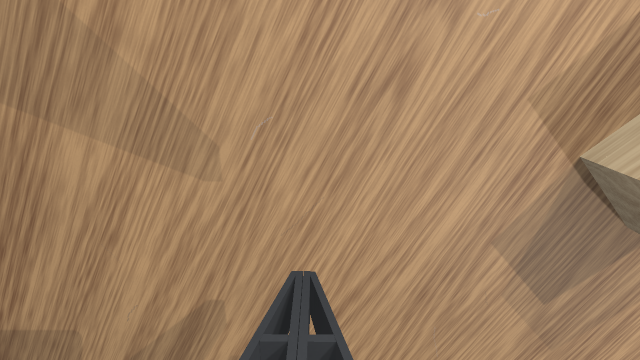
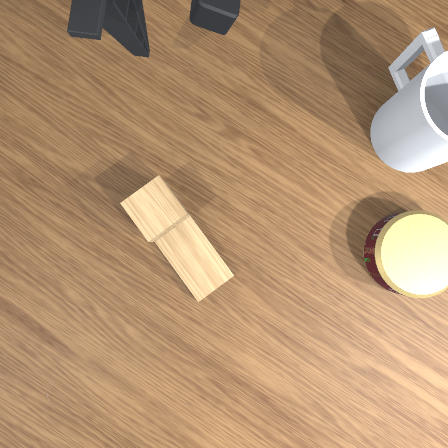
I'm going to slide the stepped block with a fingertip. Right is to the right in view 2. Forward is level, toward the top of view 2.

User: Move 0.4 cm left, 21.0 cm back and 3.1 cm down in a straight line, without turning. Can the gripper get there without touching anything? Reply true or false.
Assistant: false
